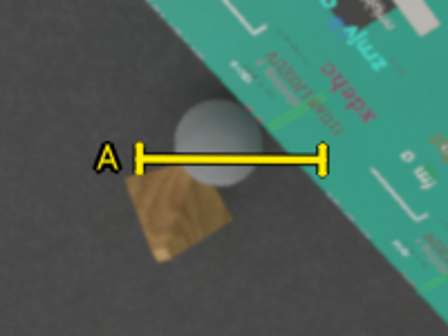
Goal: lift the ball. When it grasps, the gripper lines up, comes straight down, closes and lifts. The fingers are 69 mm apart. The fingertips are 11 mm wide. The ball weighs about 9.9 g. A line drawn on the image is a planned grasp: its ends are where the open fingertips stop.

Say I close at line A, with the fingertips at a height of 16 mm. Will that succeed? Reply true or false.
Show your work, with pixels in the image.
Open fingertips: (139, 158) and (322, 159)
Way in: clear.
The fingers overlap it by 16 mm from their tips.
Width at the pads: 31 mm
Once gripped, the pads press on it about 10° from head-on.
Weight: about 9.9 g
Center of mass: (219, 142), 8 mm horizontally from the middle of where it's gripped
The pads can hold that.
Answer: true
